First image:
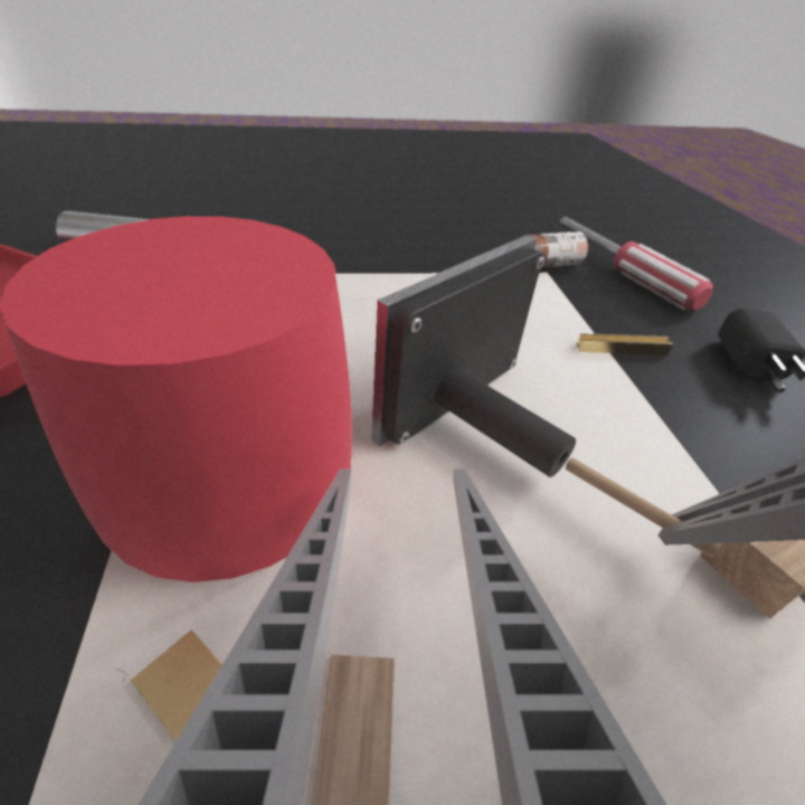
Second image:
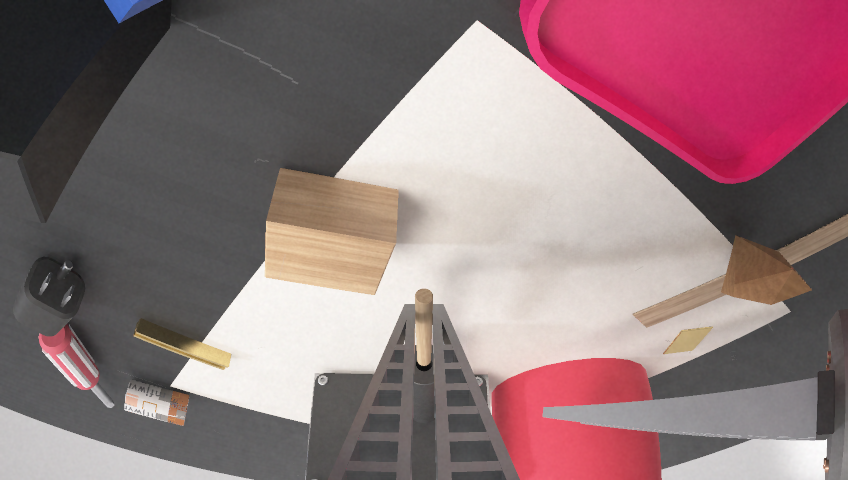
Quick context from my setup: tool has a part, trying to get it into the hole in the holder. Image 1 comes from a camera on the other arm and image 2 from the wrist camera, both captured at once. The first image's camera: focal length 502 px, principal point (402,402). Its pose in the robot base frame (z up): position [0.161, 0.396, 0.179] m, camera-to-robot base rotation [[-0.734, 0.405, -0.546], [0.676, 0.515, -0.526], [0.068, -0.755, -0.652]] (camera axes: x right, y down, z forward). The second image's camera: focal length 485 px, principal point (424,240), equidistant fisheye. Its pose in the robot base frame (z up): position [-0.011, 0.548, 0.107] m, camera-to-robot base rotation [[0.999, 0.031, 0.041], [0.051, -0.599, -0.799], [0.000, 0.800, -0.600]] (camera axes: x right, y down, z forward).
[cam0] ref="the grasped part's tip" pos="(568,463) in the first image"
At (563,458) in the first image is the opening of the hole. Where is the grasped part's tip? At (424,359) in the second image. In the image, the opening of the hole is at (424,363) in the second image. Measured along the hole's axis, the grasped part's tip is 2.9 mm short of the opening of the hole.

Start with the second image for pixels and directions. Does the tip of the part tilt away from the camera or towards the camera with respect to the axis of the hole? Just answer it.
Away
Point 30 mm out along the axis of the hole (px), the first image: (627,498)
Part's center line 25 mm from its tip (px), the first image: (622,495)
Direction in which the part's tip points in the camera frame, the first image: [-0.72, -0.46, 0.52]
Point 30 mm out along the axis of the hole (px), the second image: (424,335)
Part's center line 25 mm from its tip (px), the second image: (424,338)
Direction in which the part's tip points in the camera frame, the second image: [0.00, 0.57, 0.82]
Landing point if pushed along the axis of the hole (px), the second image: (424,362)
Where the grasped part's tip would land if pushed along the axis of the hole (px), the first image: (562,459)
